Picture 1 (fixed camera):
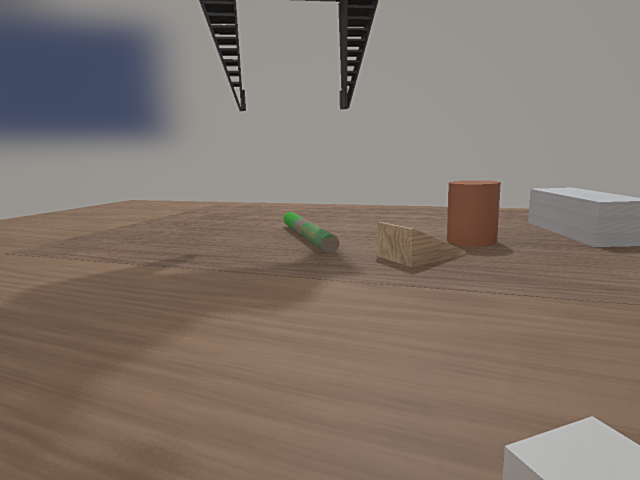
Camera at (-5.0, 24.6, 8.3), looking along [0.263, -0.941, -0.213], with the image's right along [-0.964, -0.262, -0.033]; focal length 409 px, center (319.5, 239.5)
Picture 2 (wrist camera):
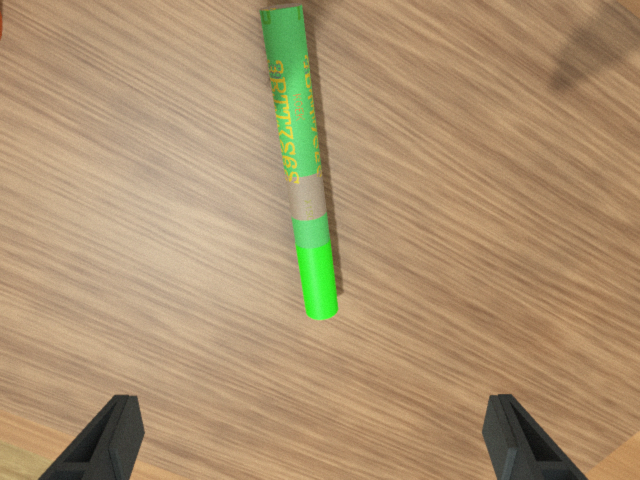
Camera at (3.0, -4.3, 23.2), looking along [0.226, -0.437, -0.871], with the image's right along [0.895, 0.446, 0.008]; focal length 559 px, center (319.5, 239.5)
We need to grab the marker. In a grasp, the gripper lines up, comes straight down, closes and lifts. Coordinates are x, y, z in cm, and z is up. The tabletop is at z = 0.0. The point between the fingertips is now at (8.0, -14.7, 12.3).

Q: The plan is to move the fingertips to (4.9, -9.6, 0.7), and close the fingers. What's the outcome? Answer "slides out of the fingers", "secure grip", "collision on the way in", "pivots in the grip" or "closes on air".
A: secure grip

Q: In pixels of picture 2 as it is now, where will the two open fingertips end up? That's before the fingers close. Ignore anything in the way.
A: (183, 84) and (416, 85)

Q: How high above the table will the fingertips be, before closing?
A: 0.7 cm
